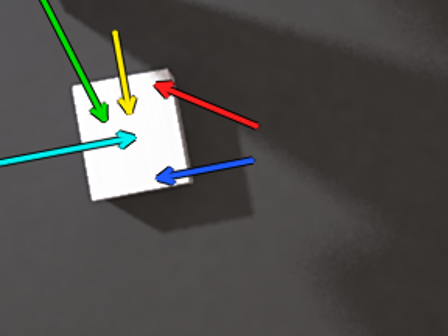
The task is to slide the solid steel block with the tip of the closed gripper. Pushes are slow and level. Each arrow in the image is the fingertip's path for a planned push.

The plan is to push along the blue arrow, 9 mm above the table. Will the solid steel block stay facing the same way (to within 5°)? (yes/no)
no
